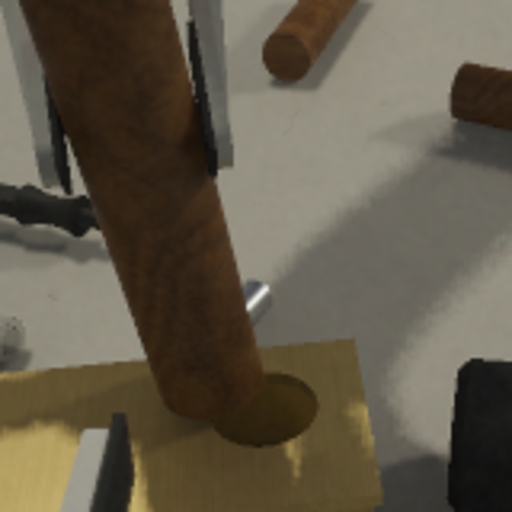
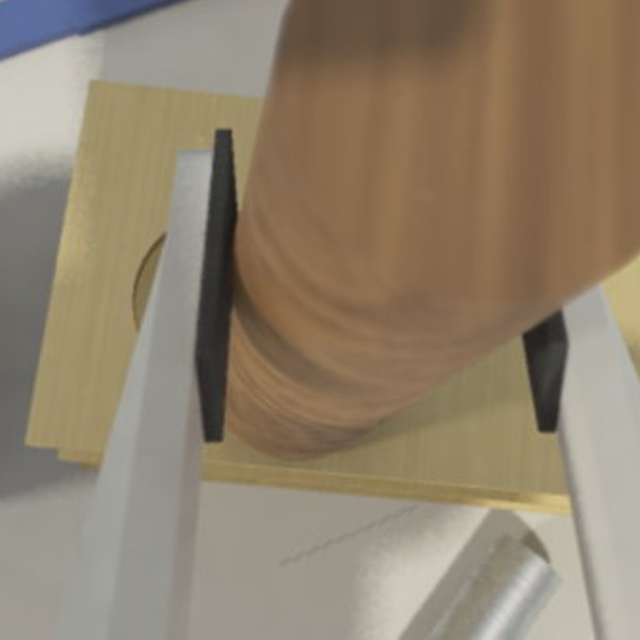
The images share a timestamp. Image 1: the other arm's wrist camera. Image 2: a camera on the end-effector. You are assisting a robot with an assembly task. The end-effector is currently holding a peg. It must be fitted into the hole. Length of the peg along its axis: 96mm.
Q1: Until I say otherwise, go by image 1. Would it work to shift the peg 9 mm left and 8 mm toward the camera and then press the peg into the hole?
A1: No. That move goes the wrong way. Tilt the peg's rear end 4.9° right, pivoting on its lower end. Move the peg 9 mm right and 8 mm toward the camera. Then push it straight in.
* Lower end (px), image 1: (211, 381)
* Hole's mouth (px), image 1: (263, 408)
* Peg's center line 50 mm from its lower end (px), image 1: (145, 162)
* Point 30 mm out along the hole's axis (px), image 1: (246, 284)
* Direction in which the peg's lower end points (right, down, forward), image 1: [0.12, 0.73, 0.68]
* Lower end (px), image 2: (299, 367)
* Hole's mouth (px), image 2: (222, 296)
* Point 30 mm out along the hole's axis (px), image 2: (209, 238)
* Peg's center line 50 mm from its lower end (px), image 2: (359, 279)
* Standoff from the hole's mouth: 2 mm
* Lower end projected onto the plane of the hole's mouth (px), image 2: (299, 369)
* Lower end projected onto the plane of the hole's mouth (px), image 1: (213, 387)
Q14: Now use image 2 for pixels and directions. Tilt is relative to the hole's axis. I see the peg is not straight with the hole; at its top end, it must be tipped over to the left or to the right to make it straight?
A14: It must be tipped to the left.
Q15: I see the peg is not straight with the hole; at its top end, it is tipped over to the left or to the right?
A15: It is tipped to the right.
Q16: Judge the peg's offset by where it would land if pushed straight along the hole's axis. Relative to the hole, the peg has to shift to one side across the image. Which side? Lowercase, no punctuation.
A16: left
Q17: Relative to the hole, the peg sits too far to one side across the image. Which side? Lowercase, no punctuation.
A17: right
